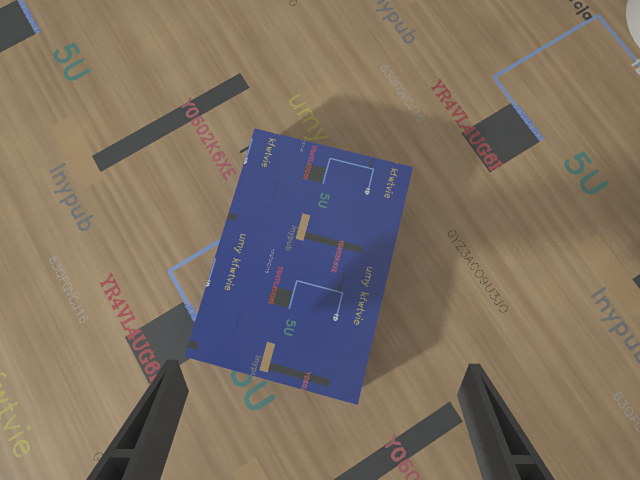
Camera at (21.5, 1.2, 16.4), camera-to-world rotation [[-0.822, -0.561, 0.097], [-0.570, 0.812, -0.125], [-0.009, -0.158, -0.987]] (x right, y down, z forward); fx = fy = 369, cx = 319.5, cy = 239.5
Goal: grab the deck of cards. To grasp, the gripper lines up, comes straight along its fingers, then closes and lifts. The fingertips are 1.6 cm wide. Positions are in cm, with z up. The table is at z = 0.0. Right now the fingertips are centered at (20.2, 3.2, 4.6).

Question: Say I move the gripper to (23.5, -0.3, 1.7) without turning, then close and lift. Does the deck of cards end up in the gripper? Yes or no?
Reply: Yes

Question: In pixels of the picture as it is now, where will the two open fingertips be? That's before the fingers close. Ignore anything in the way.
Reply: (198, 238) and (409, 240)

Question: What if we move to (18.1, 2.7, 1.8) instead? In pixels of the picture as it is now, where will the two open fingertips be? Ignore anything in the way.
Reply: (261, 384) and (488, 387)

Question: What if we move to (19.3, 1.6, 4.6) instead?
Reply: (236, 350) and (513, 354)

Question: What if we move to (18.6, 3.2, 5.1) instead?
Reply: (218, 412) and (516, 416)
